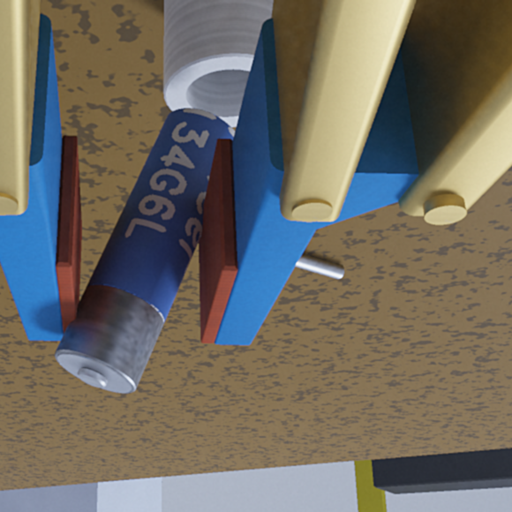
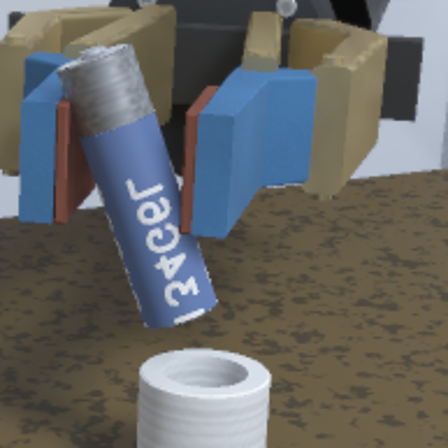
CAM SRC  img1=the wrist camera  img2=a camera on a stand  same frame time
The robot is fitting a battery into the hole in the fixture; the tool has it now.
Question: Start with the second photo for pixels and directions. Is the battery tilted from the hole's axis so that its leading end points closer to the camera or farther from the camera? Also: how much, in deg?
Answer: Closer, 5°
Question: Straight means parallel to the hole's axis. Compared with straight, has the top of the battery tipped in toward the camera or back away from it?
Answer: It has tipped 5 degrees back away from the camera.
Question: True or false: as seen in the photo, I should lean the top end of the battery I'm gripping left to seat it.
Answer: False
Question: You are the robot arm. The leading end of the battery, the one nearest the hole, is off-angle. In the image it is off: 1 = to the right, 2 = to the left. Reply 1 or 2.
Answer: 1
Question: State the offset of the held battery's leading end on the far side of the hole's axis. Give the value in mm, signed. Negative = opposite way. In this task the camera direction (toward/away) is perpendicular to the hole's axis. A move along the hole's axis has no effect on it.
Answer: +3.0
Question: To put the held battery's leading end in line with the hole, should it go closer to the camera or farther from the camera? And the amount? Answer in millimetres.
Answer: Closer, 3.0 mm
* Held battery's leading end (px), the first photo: (202, 132)
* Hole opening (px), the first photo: (228, 94)
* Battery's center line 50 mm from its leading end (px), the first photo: (93, 373)
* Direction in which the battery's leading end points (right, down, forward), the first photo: [0.39, -0.84, 0.38]
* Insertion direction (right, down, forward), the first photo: [0.03, -0.92, 0.38]
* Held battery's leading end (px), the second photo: (181, 315)
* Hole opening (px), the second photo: (205, 371)
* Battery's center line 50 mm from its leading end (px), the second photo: (93, 56)
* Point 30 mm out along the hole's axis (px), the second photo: (213, 216)
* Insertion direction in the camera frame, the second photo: [-0.02, 0.91, 0.42]
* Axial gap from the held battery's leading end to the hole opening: 9.9 mm
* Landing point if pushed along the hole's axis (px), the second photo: (179, 364)
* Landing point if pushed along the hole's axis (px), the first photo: (202, 86)
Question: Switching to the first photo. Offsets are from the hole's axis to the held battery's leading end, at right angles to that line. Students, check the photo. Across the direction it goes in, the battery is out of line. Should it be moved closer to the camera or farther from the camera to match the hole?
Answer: Farther
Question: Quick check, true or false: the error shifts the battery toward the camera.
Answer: True
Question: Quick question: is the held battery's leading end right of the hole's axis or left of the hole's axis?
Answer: Left
